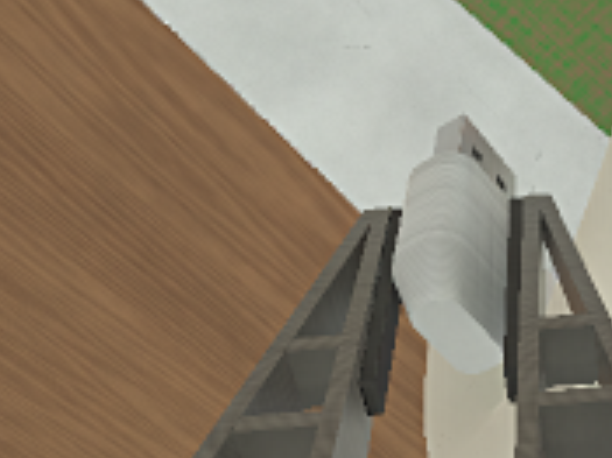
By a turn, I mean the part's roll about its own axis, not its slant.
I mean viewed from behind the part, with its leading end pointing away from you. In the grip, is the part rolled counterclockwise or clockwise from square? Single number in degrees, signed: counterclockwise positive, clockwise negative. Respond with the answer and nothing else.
28

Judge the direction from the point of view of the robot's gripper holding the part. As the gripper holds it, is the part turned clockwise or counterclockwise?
counterclockwise
